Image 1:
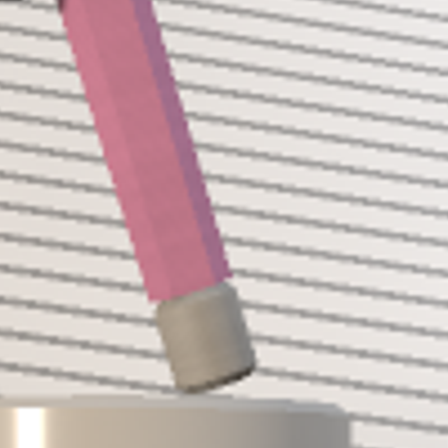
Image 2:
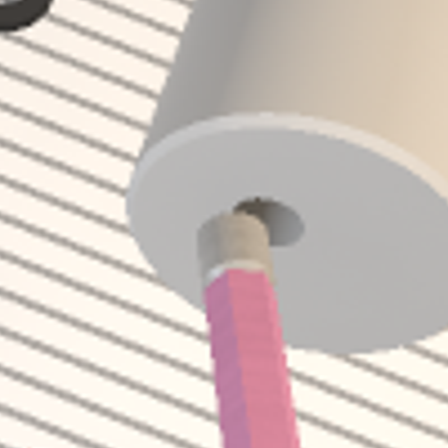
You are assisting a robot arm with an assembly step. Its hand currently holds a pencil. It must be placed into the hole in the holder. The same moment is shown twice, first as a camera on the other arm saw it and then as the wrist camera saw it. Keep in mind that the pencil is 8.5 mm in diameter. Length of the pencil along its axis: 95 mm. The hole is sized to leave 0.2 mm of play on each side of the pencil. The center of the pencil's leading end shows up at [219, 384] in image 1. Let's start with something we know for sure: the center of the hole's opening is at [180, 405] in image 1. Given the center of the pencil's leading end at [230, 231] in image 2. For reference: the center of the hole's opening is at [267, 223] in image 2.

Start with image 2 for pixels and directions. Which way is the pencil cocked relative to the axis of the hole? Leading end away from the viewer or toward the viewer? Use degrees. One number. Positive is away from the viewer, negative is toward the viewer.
8.2

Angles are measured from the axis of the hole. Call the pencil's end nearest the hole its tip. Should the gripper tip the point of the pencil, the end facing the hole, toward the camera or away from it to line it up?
Toward the camera
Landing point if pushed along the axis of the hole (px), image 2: [235, 217]
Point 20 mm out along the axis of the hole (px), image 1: [181, 198]
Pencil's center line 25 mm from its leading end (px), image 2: [255, 399]
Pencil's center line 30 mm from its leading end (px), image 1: [126, 77]
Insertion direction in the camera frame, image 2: [0.20, -0.81, 0.55]
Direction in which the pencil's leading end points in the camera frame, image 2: [-0.14, -0.78, 0.61]

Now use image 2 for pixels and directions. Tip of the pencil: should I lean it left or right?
Right.
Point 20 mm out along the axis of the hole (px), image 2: [229, 359]
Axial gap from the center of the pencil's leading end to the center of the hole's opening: 0.0022 m

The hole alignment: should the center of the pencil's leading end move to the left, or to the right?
Right

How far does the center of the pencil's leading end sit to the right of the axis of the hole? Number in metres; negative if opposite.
-0.0039
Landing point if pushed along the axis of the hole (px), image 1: [219, 406]
